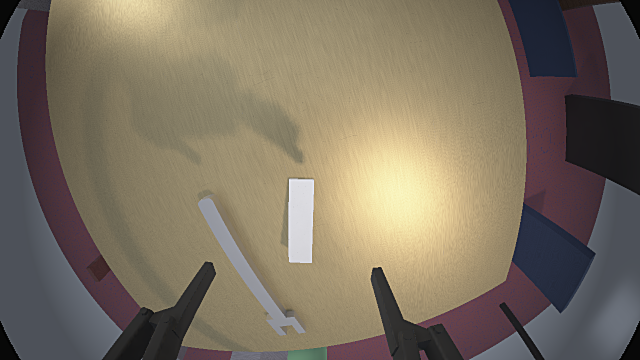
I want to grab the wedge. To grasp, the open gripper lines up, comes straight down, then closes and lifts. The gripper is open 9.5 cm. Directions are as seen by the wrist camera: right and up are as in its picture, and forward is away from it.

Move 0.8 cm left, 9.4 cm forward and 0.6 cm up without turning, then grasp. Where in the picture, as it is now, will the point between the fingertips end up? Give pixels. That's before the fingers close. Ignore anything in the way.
(294, 229)

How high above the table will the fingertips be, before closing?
1.2 cm

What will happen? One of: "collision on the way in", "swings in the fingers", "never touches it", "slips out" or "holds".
holds

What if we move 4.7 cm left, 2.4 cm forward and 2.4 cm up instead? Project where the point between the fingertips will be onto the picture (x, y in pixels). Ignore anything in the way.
(227, 223)

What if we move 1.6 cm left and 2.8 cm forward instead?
(272, 257)
